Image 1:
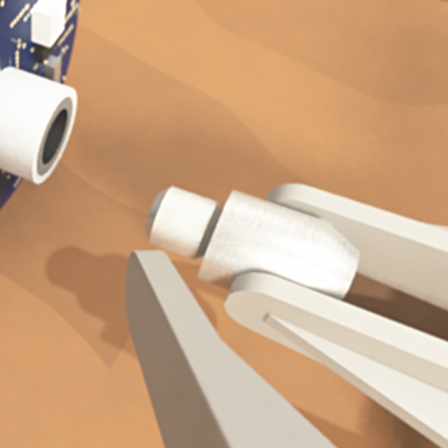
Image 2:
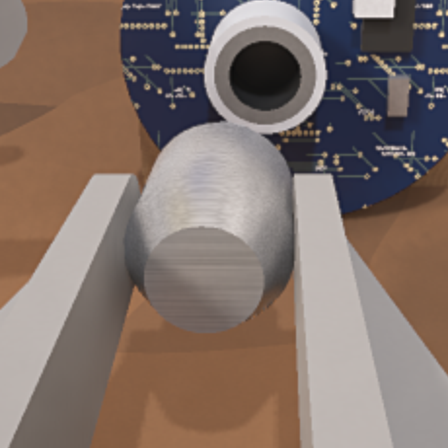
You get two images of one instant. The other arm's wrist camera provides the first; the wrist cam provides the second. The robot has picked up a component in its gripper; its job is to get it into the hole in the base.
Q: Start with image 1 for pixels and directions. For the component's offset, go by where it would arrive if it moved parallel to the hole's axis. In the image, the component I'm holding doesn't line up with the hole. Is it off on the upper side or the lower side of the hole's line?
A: lower

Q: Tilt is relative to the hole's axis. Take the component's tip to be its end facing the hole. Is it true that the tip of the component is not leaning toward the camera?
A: Yes

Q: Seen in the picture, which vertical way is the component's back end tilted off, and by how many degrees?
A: Up, 2°
